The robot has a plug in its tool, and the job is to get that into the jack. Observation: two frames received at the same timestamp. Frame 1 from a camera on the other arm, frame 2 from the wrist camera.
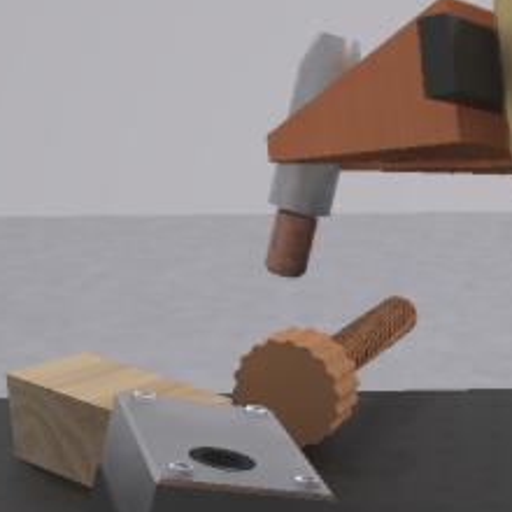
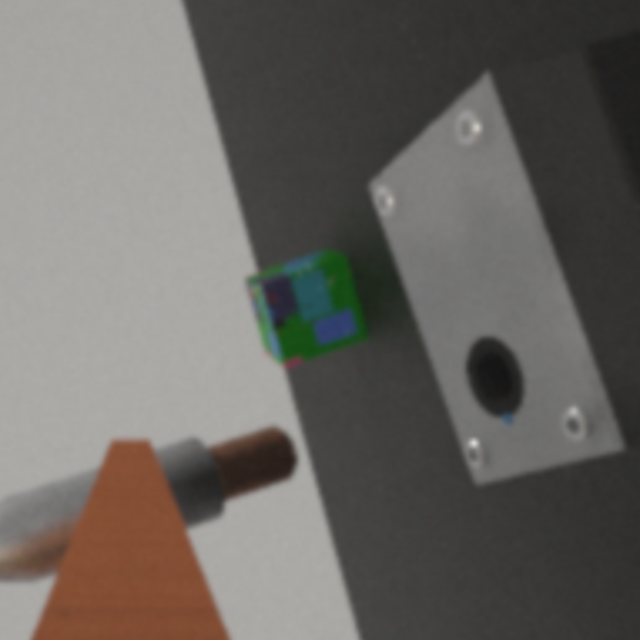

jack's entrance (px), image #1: (222, 458)
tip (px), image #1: (283, 274)
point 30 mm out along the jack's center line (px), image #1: (254, 322)
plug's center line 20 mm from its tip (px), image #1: (305, 180)
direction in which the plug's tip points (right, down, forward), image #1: [-0.26, 0.96, 0.14]
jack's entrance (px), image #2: (494, 377)
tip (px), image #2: (287, 450)
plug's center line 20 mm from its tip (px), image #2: (168, 490)
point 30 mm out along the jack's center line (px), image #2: (339, 429)
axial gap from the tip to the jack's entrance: 41.2 mm
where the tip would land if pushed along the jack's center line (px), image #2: (508, 376)
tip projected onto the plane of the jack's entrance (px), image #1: (239, 461)
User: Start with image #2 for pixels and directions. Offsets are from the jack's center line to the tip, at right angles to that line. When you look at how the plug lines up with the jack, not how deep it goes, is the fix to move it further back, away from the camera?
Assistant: Yes
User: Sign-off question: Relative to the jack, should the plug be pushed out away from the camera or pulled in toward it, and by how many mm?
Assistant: Out away from the camera, 3.6 mm
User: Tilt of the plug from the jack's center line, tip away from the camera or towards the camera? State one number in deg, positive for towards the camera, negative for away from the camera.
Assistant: 0
